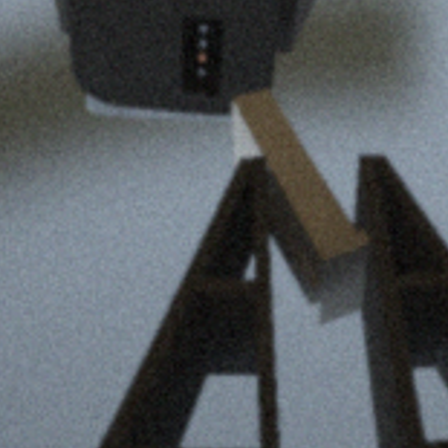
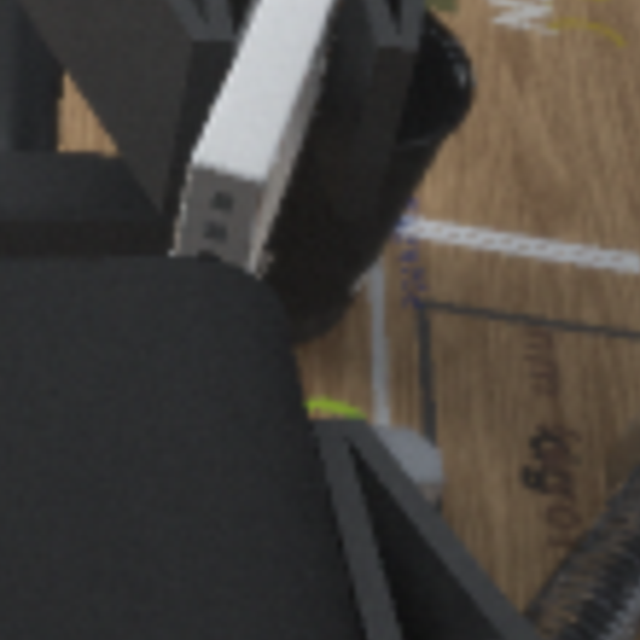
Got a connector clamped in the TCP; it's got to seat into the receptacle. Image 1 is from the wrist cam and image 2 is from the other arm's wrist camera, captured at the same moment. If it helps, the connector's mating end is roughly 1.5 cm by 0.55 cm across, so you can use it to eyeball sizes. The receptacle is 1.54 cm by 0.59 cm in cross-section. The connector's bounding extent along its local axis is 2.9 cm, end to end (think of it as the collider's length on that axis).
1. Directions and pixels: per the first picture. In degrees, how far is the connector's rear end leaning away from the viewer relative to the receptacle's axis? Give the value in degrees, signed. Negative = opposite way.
1
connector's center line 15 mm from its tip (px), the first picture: [296, 206]
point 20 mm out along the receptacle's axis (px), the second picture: [98, 195]
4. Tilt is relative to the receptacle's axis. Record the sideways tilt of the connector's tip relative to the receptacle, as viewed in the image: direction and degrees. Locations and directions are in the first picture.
Left, 22°
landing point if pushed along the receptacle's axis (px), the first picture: [251, 75]
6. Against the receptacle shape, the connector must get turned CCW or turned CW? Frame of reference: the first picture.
CW
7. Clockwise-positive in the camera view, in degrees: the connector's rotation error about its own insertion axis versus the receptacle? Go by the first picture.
-4°
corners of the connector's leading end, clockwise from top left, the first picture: [231, 97], [269, 86], [269, 155], [234, 165]
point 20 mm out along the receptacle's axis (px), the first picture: [195, 159]
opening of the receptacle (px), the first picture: [202, 57]
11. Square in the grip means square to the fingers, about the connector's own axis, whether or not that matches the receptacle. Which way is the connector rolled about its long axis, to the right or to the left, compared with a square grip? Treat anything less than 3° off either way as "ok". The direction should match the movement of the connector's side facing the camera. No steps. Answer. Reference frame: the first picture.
ok
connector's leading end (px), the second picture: [212, 246]
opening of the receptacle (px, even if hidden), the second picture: [119, 386]
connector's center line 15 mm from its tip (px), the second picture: [262, 122]
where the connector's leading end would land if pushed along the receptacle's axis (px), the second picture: [232, 355]
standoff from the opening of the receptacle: 10.9 mm
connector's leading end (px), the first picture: [251, 127]
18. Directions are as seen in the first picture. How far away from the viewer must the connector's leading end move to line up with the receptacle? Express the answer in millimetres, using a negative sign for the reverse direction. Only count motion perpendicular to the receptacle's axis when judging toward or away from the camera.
-3.0
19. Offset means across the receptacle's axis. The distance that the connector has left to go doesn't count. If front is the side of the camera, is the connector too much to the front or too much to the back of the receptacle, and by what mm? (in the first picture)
Too much to the back, 3.0 mm.
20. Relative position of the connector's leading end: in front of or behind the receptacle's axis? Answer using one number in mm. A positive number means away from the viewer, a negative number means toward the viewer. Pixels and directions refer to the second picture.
-1.6
